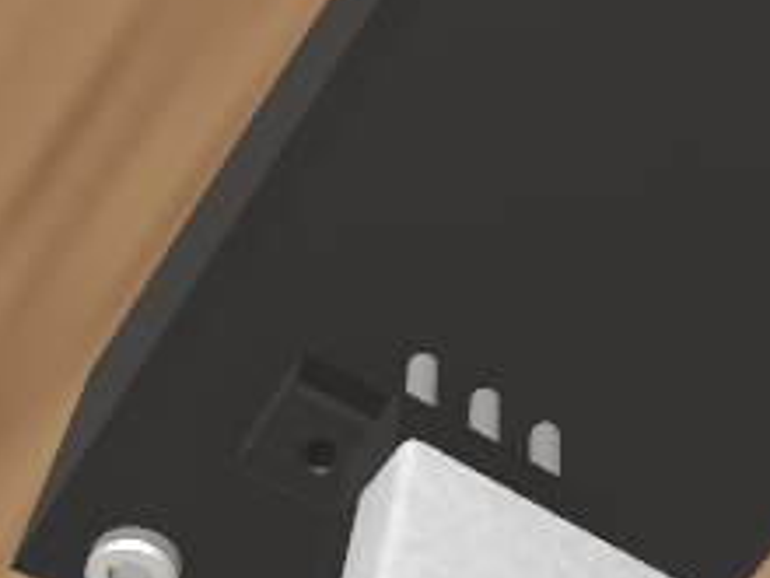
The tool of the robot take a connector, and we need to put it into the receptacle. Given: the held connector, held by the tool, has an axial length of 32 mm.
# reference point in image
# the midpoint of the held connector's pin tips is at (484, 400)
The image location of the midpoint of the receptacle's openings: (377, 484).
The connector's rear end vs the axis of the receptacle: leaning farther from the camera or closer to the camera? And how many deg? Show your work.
If it were straight, the connector would be seen about 34° from end-on
It's seen about 28° from end-on
Its rear end leans 34 - 28 = 6° closer to the camera, so its tip points farther from the camera
=> 6 deg closer

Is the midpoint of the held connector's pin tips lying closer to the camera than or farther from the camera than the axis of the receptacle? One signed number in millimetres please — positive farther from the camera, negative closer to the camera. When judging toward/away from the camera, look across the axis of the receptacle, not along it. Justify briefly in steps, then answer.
Tip at (484, 400), receptacle at (377, 484)
Gap along the axis ≈ 8.9 mm
Pushed straight in, it lands at (498, 304)
Its miss has a component of 196.2 px closer to the camera
Scale that way ≈ 15.68 px/mm
Offset = 196.2 / 15.68 = 12.5 mm
=> -12.5

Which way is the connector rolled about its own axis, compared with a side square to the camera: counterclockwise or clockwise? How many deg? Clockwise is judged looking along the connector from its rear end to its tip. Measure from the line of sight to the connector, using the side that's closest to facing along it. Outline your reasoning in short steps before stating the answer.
Across its tip, its midline runs from (412, 359) to (555, 440)
Square to the camera, that would run from (398, 399) to (570, 402)
So it's rolled about 32° clockwise
=> 32 deg clockwise
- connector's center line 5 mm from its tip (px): (483, 451)
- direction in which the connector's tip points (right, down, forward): [-0.13, -0.38, 0.91]
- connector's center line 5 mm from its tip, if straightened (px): (476, 461)
